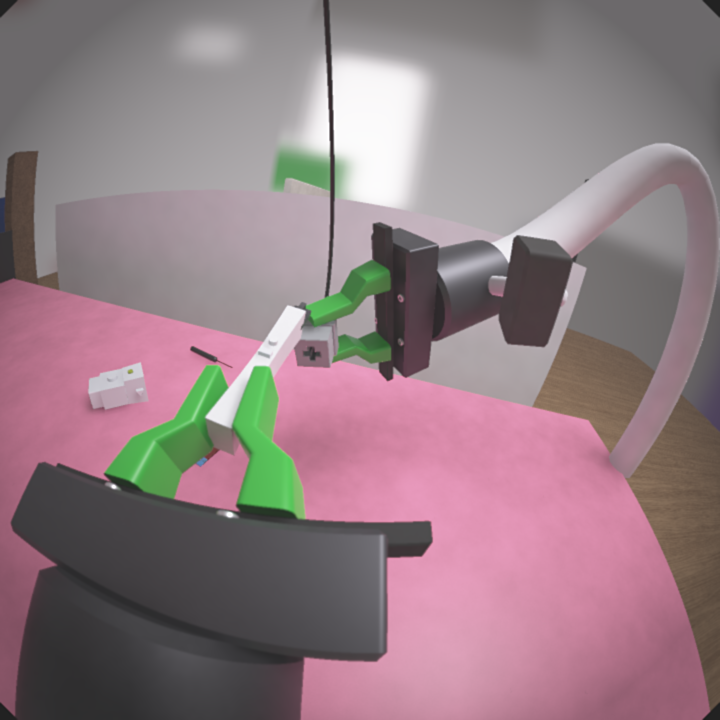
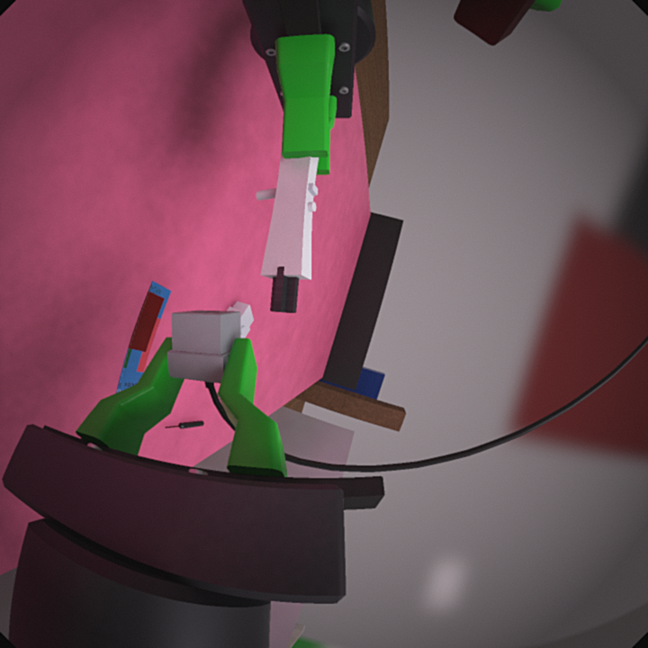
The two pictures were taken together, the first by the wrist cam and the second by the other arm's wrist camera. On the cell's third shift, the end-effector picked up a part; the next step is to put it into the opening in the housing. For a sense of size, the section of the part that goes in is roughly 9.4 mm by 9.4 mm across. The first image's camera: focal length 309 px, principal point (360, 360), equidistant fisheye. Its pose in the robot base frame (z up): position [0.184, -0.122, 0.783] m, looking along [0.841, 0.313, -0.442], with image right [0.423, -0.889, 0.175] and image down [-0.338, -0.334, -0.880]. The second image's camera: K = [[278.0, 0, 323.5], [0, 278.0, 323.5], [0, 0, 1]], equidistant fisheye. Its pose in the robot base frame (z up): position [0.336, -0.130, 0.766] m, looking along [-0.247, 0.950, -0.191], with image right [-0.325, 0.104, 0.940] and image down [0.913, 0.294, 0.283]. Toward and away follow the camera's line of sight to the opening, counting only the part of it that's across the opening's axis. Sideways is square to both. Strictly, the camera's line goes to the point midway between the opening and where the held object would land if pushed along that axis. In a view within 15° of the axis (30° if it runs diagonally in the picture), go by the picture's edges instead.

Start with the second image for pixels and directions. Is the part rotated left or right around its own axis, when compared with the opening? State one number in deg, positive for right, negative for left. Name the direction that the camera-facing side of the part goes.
-15.6

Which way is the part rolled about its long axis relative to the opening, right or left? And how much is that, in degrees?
Left, 15.6°

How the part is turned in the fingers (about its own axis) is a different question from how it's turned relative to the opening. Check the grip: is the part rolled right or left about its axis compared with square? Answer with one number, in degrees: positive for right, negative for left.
-15.8

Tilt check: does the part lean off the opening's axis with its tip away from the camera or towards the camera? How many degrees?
Towards, 4.5°

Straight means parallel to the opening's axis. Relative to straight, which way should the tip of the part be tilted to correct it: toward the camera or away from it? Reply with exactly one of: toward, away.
away

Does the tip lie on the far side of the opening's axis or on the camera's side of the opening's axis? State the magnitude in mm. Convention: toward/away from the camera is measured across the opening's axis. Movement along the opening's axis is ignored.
Camera's side, 8.5 mm

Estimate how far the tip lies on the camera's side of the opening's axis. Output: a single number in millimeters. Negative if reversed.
8.5

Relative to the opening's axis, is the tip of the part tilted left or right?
Left
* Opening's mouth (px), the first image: (311, 354)
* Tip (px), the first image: (302, 309)
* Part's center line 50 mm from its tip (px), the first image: (262, 370)
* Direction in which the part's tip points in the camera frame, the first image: [0.18, -0.60, 0.78]
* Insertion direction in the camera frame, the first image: [0.08, -0.63, 0.77]
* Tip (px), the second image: (283, 312)
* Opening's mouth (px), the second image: (207, 311)
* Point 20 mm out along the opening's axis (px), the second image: (209, 259)
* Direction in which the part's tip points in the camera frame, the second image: [-0.08, 1.00, 0.00]
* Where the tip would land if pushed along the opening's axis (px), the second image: (282, 314)
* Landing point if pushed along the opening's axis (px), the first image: (303, 309)
